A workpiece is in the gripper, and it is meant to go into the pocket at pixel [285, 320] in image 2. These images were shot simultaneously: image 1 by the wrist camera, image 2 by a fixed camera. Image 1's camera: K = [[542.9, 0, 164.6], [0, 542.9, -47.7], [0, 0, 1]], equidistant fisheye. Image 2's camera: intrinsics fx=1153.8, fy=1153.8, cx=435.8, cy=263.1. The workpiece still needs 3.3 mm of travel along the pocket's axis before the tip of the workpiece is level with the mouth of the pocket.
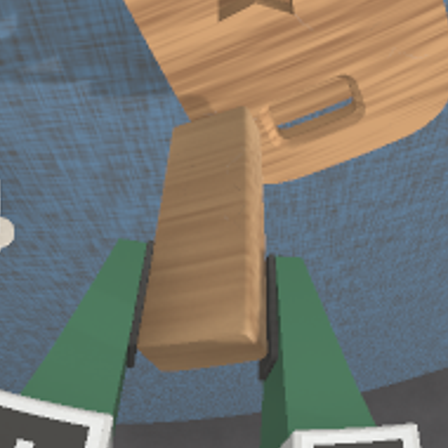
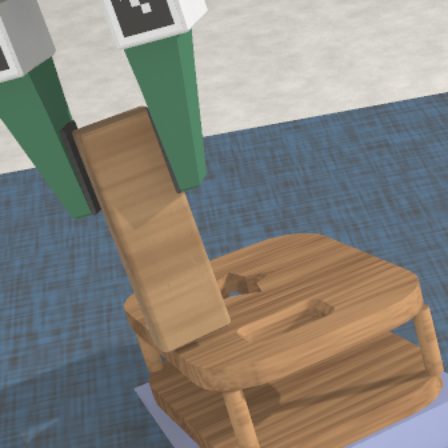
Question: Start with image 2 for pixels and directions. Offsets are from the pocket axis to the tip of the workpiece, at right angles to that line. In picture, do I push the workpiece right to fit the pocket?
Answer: Yes
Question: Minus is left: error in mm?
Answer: -24 mm
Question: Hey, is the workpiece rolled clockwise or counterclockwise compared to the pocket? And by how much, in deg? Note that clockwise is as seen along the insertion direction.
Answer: Clockwise, 1°
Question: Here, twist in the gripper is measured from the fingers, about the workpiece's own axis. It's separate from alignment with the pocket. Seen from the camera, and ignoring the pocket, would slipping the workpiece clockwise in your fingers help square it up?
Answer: Yes
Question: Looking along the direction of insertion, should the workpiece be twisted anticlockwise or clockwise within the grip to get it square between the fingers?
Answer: clockwise
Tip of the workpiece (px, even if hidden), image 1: [216, 131]
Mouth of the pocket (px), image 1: [314, 113]
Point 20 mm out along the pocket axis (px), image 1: [329, 166]
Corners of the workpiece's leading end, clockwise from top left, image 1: [173, 127], [244, 105], [258, 134], [189, 155]
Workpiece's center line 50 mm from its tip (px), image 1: [205, 307]
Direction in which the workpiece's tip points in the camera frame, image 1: [0.11, -0.35, 0.93]
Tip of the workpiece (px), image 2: [193, 334]
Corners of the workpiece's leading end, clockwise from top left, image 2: [155, 344], [218, 315], [230, 324], [166, 353]
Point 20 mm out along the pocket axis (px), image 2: [266, 251]
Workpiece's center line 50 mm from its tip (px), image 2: [126, 157]
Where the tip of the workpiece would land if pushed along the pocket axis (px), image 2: [196, 345]
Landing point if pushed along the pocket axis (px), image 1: [216, 123]
